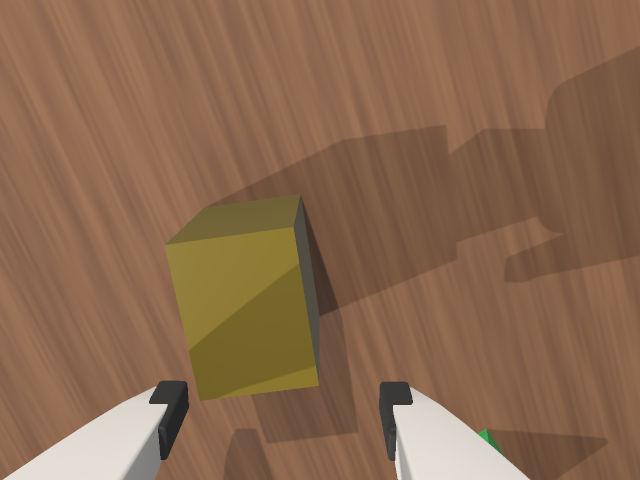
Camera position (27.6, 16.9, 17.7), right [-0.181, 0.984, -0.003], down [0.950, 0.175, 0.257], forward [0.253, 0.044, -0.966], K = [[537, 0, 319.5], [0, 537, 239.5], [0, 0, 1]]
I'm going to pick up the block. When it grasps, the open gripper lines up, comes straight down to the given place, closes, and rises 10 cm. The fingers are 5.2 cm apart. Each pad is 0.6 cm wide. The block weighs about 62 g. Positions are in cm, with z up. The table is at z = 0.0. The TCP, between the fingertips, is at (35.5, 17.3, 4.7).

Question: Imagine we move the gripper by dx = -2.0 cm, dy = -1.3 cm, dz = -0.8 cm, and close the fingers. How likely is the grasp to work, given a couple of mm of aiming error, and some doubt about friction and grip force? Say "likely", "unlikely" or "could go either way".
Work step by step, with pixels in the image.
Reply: Open fingertips: (156, 308) and (343, 309)
Their height above the table: 3.8 cm
Way in: clear.
The fingers overlap it by 0.9 cm from their tips.
Width at the pads: 3.3 cm
Once gripped, the pads press on it about 10° from head-on.
Weight: about 62 g
Center of mass: (255, 286), 0.1 cm horizontally from the middle of where it's gripped
The pads can hold that.
Answer: likely

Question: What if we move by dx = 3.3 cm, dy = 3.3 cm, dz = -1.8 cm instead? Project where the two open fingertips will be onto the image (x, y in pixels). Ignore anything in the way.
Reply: (292, 471) and (452, 471)
